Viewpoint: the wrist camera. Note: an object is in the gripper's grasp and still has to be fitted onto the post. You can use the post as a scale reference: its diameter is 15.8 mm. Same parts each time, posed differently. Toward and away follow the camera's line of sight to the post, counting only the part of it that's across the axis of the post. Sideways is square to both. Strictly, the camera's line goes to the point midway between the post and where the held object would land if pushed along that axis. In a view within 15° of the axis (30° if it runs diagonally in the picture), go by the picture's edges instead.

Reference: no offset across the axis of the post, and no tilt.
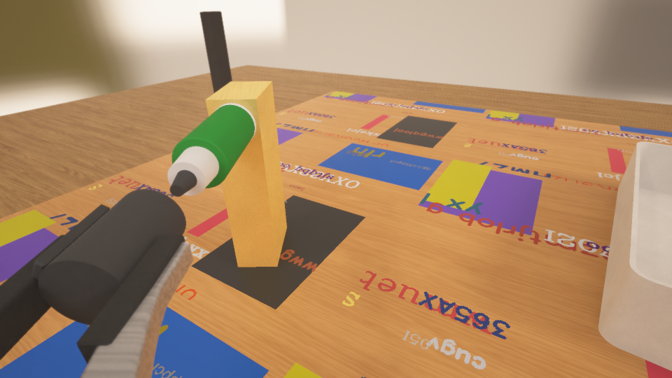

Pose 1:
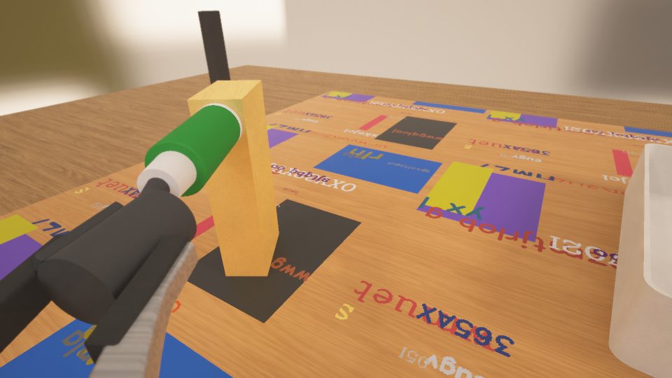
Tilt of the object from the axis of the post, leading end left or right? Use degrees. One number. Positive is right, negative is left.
8
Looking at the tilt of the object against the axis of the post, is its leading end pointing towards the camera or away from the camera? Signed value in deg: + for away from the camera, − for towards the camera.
-8

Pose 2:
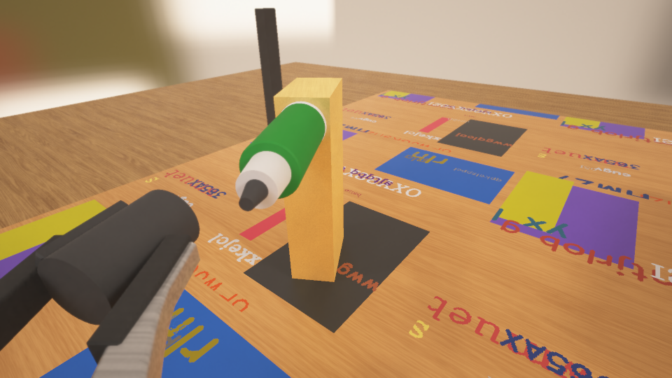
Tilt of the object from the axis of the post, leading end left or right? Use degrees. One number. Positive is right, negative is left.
6
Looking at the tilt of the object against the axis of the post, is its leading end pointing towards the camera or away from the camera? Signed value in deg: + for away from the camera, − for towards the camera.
-6
